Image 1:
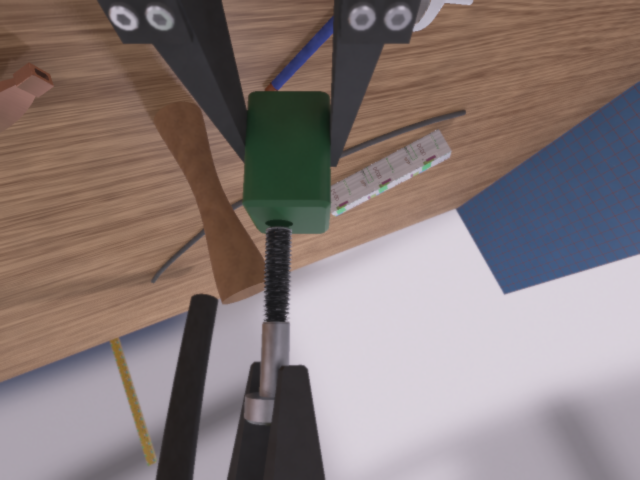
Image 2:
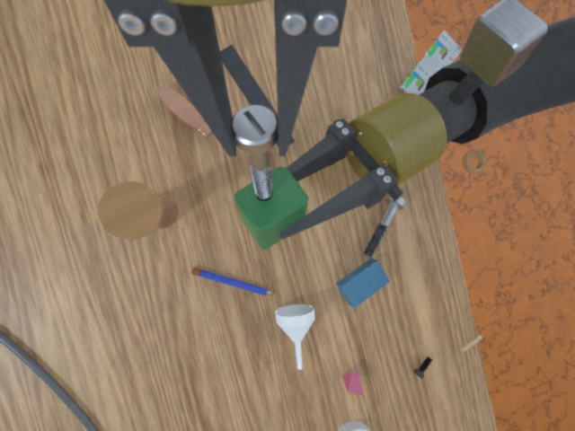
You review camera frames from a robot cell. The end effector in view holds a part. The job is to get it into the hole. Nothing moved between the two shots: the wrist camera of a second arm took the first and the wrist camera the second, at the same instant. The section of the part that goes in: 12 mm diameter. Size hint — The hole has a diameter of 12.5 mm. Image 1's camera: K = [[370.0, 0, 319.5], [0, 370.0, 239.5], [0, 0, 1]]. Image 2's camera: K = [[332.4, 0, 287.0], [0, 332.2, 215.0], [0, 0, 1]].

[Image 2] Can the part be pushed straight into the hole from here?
Yes. It's lined up and straight, so push it straight in.
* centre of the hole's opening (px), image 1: [279, 223]
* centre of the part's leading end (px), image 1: [278, 229]
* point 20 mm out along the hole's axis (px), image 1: [277, 268]
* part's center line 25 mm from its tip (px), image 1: [277, 285]
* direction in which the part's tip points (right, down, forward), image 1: [0.00, -0.97, 0.25]
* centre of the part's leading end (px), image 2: [263, 191]
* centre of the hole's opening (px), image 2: [264, 193]
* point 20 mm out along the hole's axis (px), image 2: [262, 180]
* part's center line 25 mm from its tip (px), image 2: [261, 174]
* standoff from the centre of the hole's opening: 3 mm
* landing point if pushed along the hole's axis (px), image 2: [264, 193]
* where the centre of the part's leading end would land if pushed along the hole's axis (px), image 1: [279, 223]
